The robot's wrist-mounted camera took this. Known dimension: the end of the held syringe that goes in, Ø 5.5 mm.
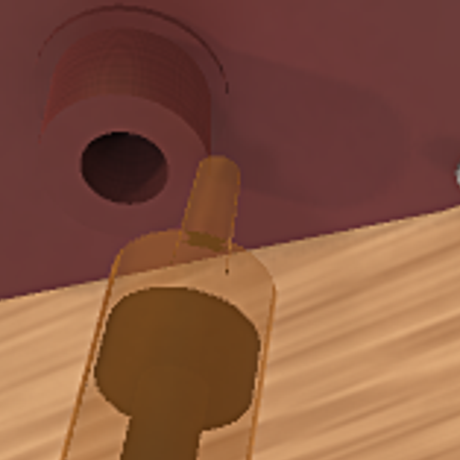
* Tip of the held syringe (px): (219, 171)
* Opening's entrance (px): (124, 168)
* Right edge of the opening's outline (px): (168, 173)
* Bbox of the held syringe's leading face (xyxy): [198, 156, 240, 187]
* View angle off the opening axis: 33°
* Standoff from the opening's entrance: 2 mm
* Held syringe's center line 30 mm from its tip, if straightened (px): (219, 354)
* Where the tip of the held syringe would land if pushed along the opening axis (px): (219, 161)
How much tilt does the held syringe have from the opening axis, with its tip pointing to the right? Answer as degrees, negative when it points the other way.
7
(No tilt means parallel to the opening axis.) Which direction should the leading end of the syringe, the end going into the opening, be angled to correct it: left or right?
left
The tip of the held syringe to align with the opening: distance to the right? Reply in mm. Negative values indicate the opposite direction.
-10
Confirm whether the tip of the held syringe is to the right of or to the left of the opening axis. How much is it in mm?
Right, 10 mm
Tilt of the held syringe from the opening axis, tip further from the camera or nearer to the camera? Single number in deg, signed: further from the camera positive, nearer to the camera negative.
-11
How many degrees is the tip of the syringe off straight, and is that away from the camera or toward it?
11°, toward the camera
